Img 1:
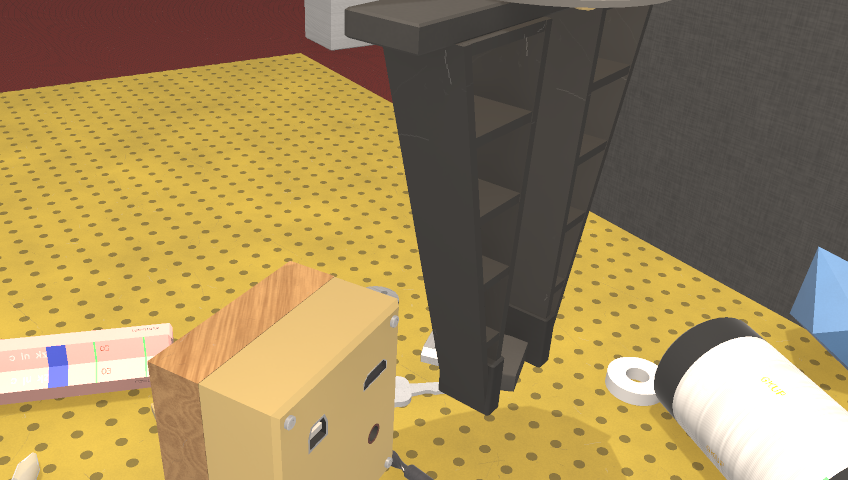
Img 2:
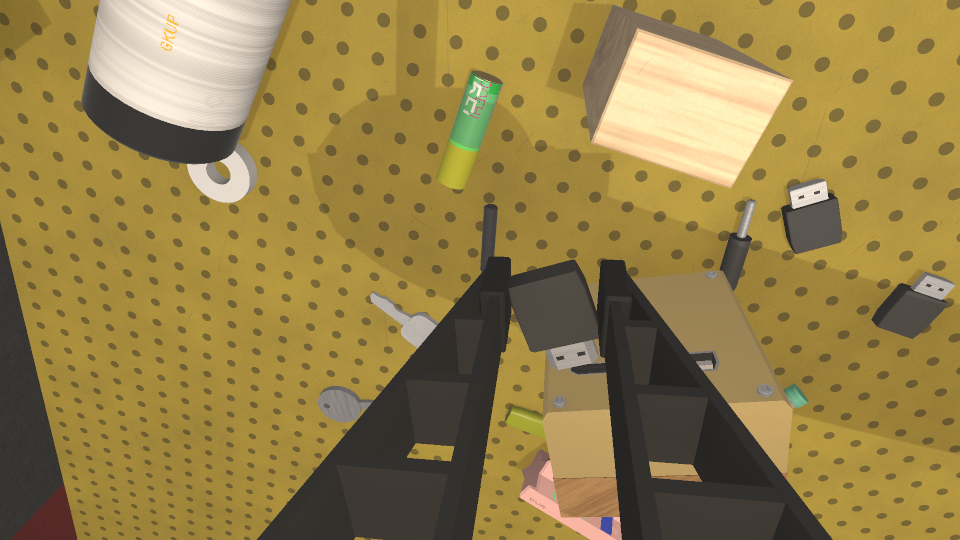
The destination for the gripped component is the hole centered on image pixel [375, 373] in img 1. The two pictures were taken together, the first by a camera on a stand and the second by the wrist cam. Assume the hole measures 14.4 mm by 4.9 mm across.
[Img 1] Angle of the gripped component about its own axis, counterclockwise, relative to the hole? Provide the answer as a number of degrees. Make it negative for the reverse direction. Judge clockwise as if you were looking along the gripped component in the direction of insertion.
0
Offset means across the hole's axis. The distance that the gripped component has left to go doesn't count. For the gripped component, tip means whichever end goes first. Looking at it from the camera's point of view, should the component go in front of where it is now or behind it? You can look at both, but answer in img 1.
behind
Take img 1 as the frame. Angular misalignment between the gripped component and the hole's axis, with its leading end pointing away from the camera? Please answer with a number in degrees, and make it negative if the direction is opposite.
-7
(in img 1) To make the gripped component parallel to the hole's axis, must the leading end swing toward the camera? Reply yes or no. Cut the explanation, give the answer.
No
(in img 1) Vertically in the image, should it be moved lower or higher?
Lower
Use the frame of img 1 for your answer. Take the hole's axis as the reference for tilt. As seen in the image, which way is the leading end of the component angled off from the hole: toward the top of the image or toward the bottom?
bottom
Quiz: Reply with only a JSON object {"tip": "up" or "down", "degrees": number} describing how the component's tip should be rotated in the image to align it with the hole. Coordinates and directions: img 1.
{"tip": "up", "degrees": 6}
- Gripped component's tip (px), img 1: [427, 343]
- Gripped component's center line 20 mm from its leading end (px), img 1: [486, 358]
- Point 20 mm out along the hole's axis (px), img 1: [427, 393]
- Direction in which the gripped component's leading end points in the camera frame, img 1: [-0.95, -0.20, 0.25]
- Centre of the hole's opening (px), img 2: [593, 368]
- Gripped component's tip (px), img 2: [574, 362]
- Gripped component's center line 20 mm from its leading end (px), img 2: [554, 307]
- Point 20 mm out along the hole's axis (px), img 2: [586, 319]
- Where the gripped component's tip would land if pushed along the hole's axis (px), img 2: [581, 404]
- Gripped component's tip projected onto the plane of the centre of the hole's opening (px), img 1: [383, 327]
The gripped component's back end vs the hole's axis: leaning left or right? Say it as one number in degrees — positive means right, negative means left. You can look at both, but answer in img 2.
-10
